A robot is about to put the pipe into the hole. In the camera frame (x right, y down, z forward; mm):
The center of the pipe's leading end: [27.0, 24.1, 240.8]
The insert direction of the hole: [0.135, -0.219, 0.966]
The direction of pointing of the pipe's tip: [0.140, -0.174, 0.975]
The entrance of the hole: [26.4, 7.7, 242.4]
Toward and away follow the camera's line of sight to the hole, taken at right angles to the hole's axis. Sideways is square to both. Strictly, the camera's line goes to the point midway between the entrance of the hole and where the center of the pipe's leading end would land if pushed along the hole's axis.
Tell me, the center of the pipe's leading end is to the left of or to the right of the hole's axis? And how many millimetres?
2 mm right
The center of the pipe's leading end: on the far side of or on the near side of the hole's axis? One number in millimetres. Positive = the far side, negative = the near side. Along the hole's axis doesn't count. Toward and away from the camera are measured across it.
16
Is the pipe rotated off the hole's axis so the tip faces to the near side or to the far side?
far side
